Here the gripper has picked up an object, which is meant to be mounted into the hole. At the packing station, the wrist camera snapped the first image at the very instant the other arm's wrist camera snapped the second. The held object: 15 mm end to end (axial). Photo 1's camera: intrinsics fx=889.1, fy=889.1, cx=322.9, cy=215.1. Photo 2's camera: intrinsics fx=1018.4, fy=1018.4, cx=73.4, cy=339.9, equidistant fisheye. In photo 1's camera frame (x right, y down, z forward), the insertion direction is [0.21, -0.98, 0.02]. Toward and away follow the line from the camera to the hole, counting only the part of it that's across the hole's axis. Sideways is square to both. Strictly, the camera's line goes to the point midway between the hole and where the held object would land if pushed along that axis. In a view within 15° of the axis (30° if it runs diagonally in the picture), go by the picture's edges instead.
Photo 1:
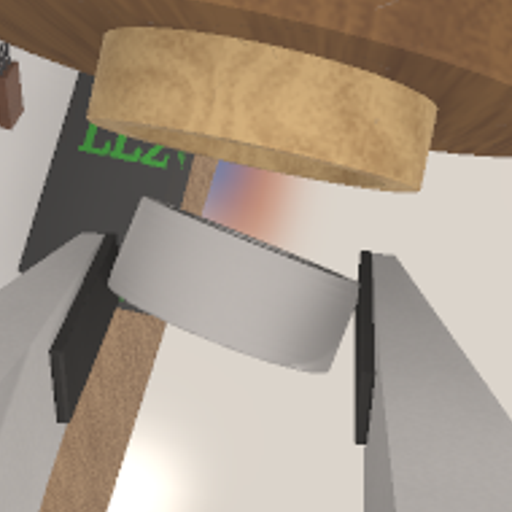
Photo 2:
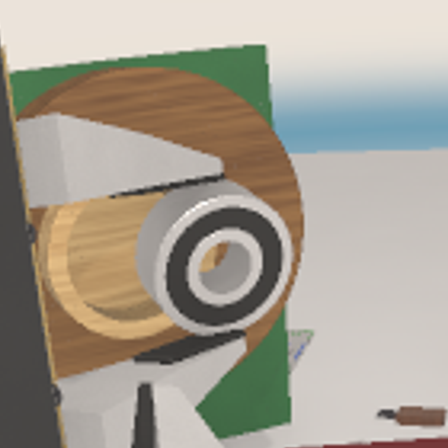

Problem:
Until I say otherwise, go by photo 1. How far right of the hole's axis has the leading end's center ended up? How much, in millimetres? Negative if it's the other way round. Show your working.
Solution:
Leading end at (254, 240), hole at (255, 158)
Gap along the axis ≈ 12.4 mm
Pushed straight in, it lands at (269, 168)
Its miss has a component of 16.0 px right
Scale that way ≈ 6.35 px/mm
Offset = 16.0 / 6.35 = 2.5 mm
Final answer: 2.5
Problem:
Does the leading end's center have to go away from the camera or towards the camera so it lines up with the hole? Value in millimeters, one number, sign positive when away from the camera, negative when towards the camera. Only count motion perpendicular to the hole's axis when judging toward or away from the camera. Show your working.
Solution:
Photo 1: leading end at (254, 240), hole at (255, 158)
Photo 2: leading end at (203, 247), hole at (134, 252)
Let g be the gap along the axis, d the offset away from photo 1's camera, and s the offset to the right in photo 1
s ≈ 2.5 mm
In photo 1 it looks 13.4 mm out along the axis: 1.0 g + 0.07 d = 13.4
In photo 2 it looks 15.5 mm out along the axis: 0.36 g + 0.78 d - 0.5 s = 15.5
Solving: g = 12.3 mm, d = 15.8 mm
Final answer: -15.8
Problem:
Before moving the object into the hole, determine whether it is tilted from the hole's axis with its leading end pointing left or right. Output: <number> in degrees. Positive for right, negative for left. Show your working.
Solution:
Leading end at (254, 240)
10 mm back along its center line: (231, 296)
If it were straight, that would be at (242, 299)
The difference has a component of 10.8 px left
At about 6.04 px/mm, that's 10.8 / 6.04 = 1.8 mm
Its tail end leans asin(1.8 / 10) = 10° that way, so its leading end points right
Final answer: 10
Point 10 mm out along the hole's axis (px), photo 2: (146, 259)
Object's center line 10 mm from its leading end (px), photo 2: (217, 260)
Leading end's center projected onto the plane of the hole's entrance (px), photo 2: (186, 239)
